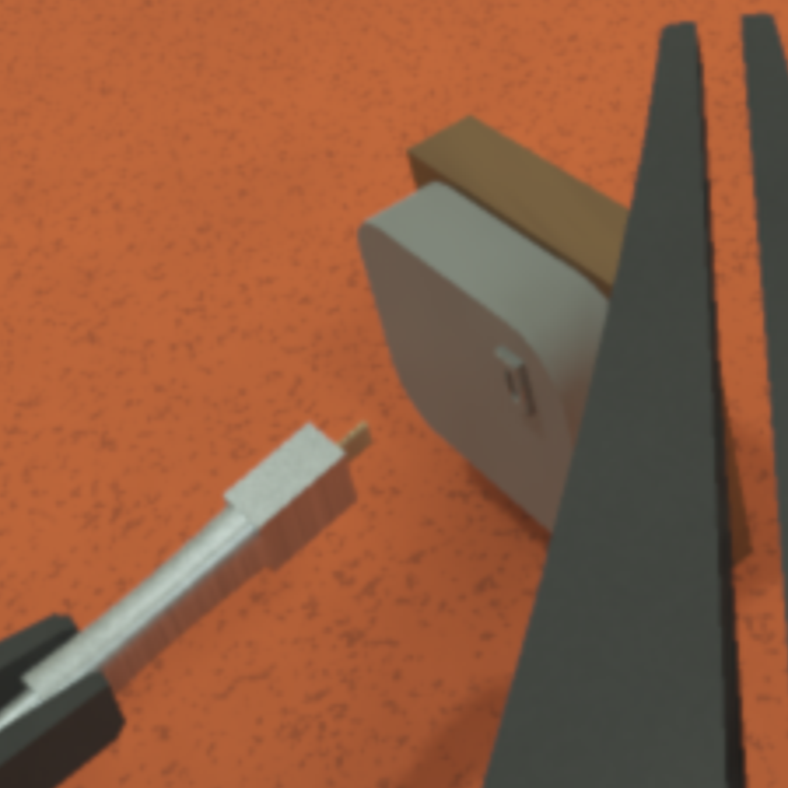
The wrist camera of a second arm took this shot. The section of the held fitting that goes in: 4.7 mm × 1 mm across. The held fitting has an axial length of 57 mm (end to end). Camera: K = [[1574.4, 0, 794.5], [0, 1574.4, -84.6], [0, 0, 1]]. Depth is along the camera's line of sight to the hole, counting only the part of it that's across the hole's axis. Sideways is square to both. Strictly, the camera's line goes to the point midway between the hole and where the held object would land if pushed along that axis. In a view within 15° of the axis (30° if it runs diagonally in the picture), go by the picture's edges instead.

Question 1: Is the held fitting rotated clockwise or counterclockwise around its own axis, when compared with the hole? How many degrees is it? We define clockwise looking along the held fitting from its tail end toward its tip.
Can't tell exactly from this view: probably between 34 degrees clockwise and 12 degrees counterclockwise. A closer look or another angle would help.
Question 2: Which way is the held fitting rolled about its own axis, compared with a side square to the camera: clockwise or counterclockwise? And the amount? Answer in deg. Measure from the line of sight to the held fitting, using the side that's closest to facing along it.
Can't tell exactly from this view: probably between 4 degrees clockwise and 42 degrees counterclockwise. A closer look or another angle would help.
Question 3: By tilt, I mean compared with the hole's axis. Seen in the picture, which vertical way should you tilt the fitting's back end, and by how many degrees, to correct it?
Up, 7°
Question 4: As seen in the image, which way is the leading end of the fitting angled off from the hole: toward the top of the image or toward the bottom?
top
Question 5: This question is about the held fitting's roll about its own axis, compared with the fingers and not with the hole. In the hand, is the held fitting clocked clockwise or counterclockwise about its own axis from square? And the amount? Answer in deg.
Unclear from this view: probably between 35 degrees clockwise and 11 degrees counterclockwise. A closer look or another angle would help.
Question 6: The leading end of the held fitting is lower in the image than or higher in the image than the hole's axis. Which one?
higher
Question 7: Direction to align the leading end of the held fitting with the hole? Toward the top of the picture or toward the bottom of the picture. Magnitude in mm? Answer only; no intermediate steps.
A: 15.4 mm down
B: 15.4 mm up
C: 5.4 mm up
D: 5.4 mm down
D
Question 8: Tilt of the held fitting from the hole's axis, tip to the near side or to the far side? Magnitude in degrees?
far side, 2 degrees
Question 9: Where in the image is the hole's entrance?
(510,384)
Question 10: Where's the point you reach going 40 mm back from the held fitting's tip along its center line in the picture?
(97,664)
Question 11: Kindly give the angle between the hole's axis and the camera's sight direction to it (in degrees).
71 degrees
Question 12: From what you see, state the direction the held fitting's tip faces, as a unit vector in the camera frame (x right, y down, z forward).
[0.62, -0.47, 0.63]
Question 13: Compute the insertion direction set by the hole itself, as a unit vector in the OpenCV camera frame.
[0.71, -0.38, 0.59]
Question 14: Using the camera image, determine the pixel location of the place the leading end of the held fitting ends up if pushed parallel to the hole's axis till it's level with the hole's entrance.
(491,350)
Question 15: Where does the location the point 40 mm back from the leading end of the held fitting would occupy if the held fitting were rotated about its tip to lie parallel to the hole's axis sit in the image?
(72,628)
